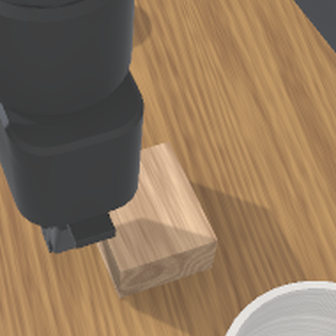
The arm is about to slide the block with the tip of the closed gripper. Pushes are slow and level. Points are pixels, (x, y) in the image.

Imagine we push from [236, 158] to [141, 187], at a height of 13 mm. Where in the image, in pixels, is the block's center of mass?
[144, 218]

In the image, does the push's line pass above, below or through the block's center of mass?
Above it

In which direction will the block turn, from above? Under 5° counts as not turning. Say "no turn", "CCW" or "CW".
CCW
